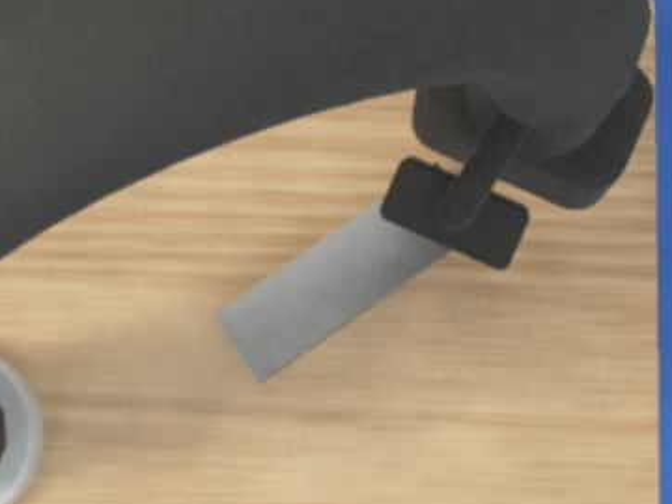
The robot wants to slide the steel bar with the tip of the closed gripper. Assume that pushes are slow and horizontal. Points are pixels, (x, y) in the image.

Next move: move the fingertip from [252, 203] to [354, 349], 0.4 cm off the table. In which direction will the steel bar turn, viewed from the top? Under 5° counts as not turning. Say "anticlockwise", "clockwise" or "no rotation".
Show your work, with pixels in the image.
In the image, it goes mostly down.
The center of mass is at [349, 272].
The push's line passes left of the center of mass.
Pushing down, left of the center of mass, turns it counterclockwise.
Answer: anticlockwise
